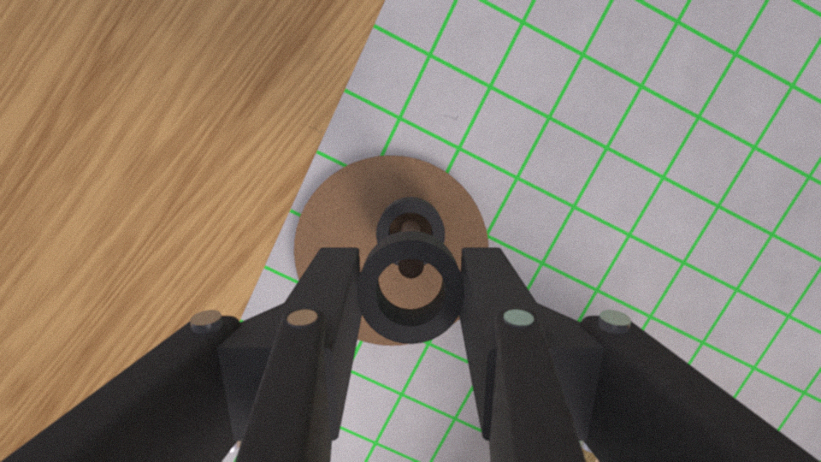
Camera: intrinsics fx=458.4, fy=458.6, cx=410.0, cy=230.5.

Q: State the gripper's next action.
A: It's lined up and straight, so push it straight on.
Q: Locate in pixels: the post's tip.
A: [411, 266]
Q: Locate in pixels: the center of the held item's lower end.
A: [410, 278]
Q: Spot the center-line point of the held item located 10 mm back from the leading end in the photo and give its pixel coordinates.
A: [410, 290]
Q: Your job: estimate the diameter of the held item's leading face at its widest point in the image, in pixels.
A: 97 px
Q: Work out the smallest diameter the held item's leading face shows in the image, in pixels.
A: 93 px
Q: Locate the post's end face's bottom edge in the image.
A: [411, 278]
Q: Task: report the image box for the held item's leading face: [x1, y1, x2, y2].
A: [361, 230, 459, 324]
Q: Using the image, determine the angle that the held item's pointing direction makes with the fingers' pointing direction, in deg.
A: 11°
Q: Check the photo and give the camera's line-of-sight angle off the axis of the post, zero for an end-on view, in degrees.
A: 14°
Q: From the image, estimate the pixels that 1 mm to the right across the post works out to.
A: 4.0
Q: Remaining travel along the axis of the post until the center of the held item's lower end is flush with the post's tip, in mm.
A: Unclear when looking along the axis: about 1 to 14 mm. A look from the side would settle it.
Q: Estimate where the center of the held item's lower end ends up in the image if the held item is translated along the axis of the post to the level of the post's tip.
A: [410, 275]
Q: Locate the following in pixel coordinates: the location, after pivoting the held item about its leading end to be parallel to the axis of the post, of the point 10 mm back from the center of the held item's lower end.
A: [410, 290]
